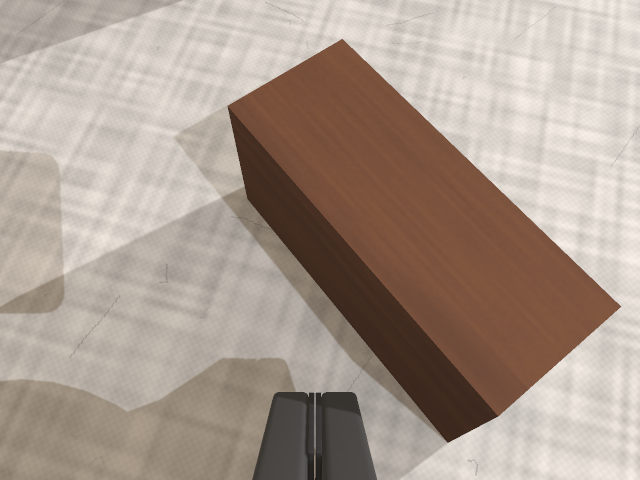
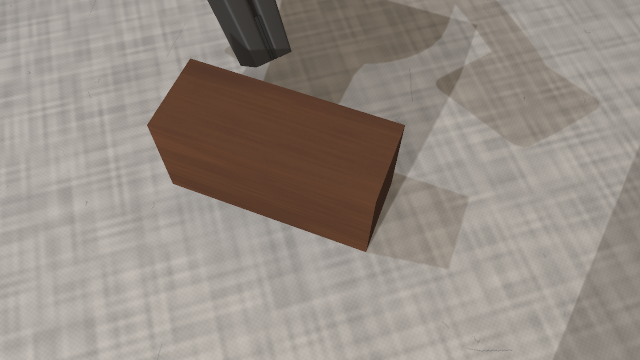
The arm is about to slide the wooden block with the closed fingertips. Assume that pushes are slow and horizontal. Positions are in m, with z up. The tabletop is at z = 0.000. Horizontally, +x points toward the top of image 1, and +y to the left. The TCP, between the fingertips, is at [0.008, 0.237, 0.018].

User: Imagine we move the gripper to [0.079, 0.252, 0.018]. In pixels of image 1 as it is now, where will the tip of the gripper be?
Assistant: [252, 133]

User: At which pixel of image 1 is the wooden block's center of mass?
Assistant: [395, 241]

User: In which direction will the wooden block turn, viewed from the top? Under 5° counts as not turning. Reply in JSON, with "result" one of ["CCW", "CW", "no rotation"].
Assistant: {"result": "CW"}
